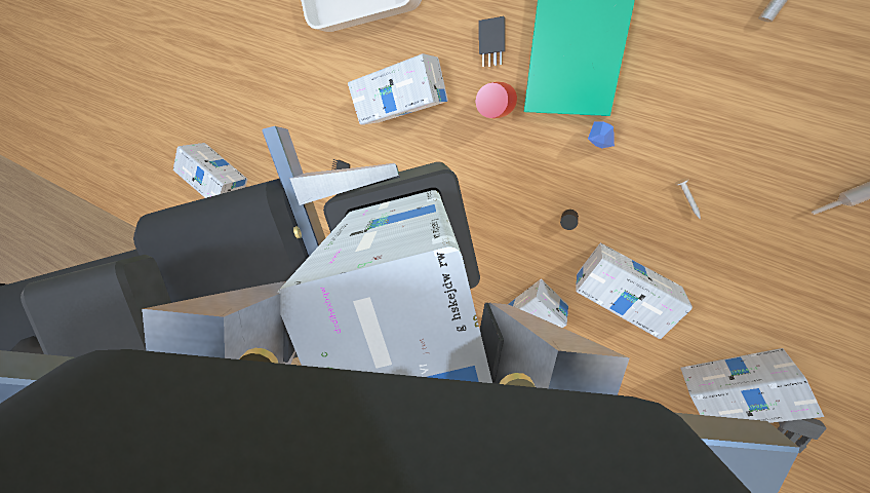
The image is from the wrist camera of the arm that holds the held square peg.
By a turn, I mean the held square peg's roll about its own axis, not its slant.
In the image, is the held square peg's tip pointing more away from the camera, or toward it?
away

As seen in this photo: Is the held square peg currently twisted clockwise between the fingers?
no
